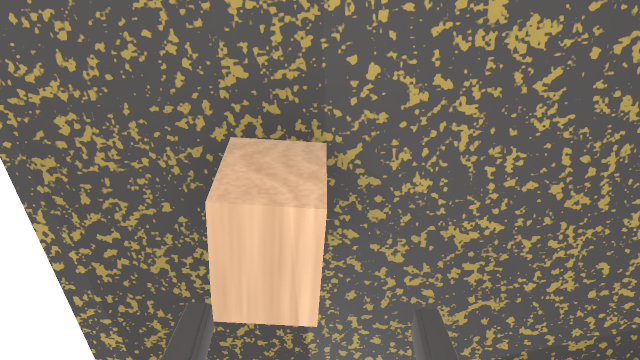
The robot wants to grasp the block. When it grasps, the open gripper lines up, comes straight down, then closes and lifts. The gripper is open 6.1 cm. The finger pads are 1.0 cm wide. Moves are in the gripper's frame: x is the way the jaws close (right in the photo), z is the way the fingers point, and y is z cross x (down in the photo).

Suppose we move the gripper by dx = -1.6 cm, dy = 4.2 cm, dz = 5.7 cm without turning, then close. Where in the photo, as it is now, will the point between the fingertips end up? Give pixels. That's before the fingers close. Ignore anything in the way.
[277, 291]

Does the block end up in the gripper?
No.

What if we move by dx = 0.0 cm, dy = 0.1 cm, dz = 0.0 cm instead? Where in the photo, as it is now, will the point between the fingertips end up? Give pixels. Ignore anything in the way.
[312, 320]

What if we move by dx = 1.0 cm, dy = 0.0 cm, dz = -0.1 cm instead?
[346, 322]
